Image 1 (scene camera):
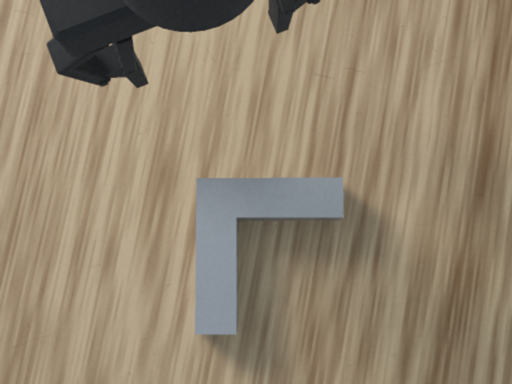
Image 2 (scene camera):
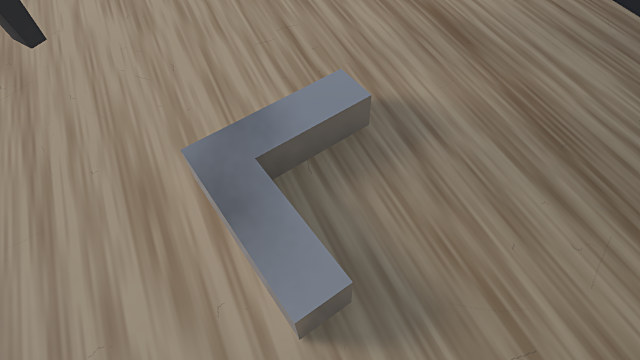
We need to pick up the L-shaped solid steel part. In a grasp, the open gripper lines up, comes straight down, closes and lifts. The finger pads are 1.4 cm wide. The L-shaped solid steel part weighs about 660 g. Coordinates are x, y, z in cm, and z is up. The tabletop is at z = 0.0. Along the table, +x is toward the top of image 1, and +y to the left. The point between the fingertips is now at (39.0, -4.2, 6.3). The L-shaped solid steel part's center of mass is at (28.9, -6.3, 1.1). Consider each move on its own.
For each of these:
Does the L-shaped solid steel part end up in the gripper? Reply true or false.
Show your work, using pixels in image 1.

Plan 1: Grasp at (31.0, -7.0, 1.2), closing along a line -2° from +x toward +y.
Open fingertips: (255, 261) and (260, 139)
Their height above the table: 1.2 cm
Way in: clear.
The fingers overlap it by 1.0 cm from their tips.
Width at the pads: 2.4 cm
Once gripped, the pads press on it head-on.
Weight: about 660 g
Center of mass: (246, 232), 2.2 cm horizontally from the middle of where it's gripped
The pads can hold that.
Answer: true

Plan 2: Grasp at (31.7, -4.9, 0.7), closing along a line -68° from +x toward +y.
Open fingertips: (168, 211) and (281, 166)
Their height above the table: 0.7 cm
Way in: clear.
The fingers overlap it by 1.4 cm from their tips.
They meet a corner or a slope.
That's too steep for friction to hold.
Answer: false

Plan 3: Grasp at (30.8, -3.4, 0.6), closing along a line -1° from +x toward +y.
Open fingertips: (199, 265) and (202, 143)
Their height above the table: 0.6 cm
Way in: a finger hits the L-shaped solid steel part at (208, 265).
Answer: false

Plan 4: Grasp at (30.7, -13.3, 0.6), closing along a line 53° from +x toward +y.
Open fingertips: (307, 169) and (406, 242)
Their height above the table: 0.6 cm
Way in: clear.
The fingers overlap it by 1.5 cm from their tips.
They meet a corner or a slope.
That's too steep for friction to hold.
Answer: false

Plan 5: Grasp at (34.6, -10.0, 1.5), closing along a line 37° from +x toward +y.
Open fingertips: (266, 94) and (342, 190)
Their height above the table: 1.5 cm
Way in: a finger hits the L-shaped solid steel part at (335, 195).
Answer: false
